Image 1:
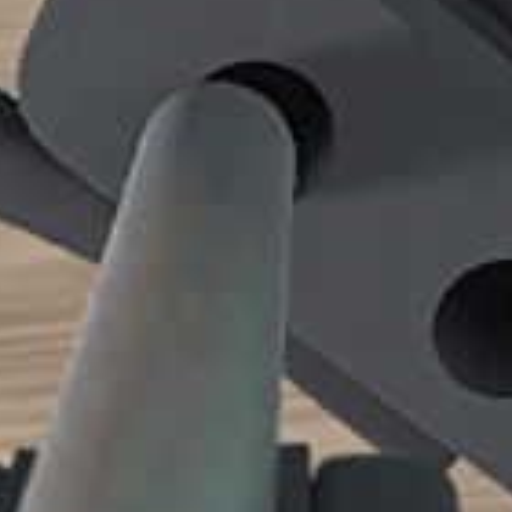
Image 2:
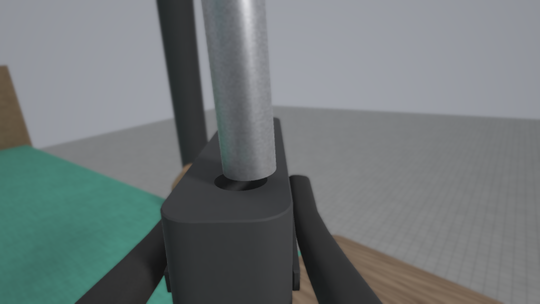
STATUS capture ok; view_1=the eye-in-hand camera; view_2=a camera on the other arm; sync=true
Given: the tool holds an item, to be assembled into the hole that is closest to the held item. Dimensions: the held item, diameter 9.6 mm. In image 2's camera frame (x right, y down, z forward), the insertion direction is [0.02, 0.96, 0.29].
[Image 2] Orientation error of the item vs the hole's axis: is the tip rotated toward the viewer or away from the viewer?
away

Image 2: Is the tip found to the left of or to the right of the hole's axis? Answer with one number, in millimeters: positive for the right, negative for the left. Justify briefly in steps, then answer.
Tip at x=249, y=169, hole at x=240, y=179
Gap along the axis ≈ 2.6 mm
Pushed straight in, it lands at x=250, y=182
Its miss has a component of 9.2 px to the right
Scale that way ≈ 5.4 px/mm
Offset = 9.2 / 5.4 = 1.7 mm
Answer: 1.7

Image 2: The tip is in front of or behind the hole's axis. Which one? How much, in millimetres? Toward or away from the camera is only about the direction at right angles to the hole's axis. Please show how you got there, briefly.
Image 2: tip at x=249, y=169, hole at x=240, y=179
Image 1: tip at x=217, y=158, hole at x=256, y=137
Let g be the gap along the axis, d the offset away from image 2's camera, and s the offset to the right in image 2
s ≈ 1.7 mm
In image 2 it looks 1.8 mm out along the axis: 0.93 g + 0.38 d - 0.01 s = 1.8
In image 1 it looks -2.3 mm across the axis (right is positive): 0.88 d - 0.47 s = -2.3
Solving: g = 2.7 mm, d = -1.7 mm
Answer: in front, 1.7 mm

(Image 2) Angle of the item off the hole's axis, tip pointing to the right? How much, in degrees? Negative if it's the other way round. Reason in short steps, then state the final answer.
Tip at x=249, y=169
20 mm back along its center line: x=238, y=53
If it were straight, that would be at x=245, y=53
The difference has a component of 6.6 px to the left
At about 6.26 px/mm, that's 6.6 / 6.26 = 1.1 mm
Its rear end leans asin(1.1 / 20) = 3° that way, so its tip points to the right
Answer: 3
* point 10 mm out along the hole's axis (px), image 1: x=251, y=191
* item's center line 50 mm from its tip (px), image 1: x=154, y=489
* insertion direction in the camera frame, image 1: [0.02, -0.40, 0.92]
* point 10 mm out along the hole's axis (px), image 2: x=238, y=127
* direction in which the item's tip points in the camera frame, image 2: [0.07, 0.94, 0.34]
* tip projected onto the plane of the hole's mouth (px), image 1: x=219, y=144
